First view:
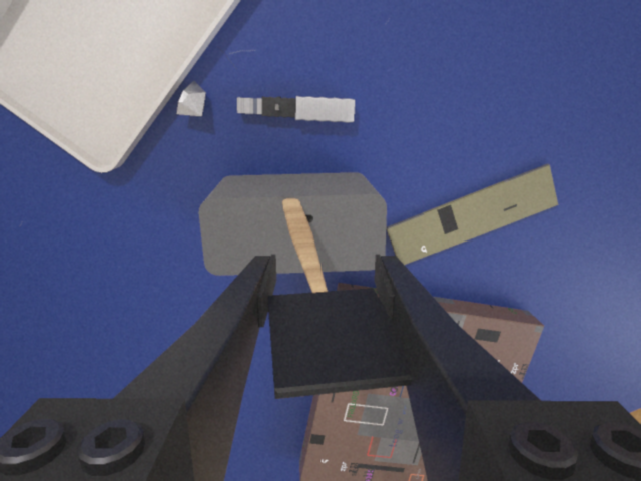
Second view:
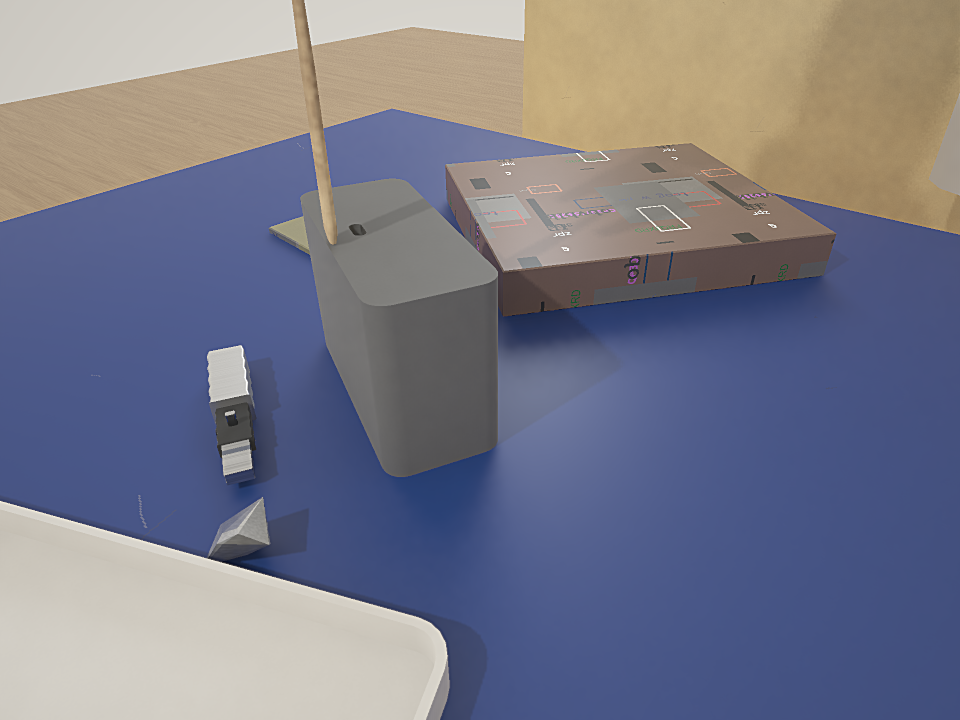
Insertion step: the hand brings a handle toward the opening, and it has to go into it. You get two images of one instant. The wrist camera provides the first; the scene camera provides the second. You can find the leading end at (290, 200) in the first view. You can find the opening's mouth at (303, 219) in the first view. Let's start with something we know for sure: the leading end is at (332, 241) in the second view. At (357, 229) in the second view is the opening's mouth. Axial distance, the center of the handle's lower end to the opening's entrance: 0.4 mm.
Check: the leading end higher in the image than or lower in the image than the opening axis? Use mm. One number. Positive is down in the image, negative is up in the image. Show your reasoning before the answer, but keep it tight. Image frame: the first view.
Leading end at (290, 200), opening at (303, 219)
Gap along the axis ≈ 0.4 mm
Pushed straight in, it lands at (290, 200)
Its miss has a component of 18.7 px up in the image
Scale that way ≈ 1.89 px/mm
Offset = 18.7 / 1.89 = 9.9 mm
Answer: -9.9

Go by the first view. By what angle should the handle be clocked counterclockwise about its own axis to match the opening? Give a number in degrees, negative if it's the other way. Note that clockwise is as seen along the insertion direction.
1

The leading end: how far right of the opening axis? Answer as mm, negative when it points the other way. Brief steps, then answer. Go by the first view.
Leading end at (290, 200), opening at (303, 219)
Gap along the axis ≈ 0.4 mm
Pushed straight in, it lands at (290, 200)
Its miss has a component of 13.1 px left
Scale that way ≈ 1.95 px/mm
Offset = 13.1 / 1.95 = 6.7 mm
Answer: -6.7

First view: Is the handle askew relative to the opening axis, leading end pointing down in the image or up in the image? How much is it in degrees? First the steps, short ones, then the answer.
Leading end at (290, 200)
50 mm back along its center line: (300, 232)
If it were straight, that would be at (289, 230)
The difference has a component of 3.1 px down in the image
At about 2.39 px/mm, that's 3.1 / 2.39 = 1.3 mm
Its back end leans asin(1.3 / 50) = 1° that way, so its leading end points up in the image
Answer: 1 degree up
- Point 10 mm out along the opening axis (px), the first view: (304, 224)
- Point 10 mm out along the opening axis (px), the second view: (353, 201)
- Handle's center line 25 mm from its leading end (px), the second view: (321, 163)
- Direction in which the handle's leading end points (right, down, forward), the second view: [0.03, 0.87, 0.49]
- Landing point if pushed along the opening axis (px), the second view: (332, 242)
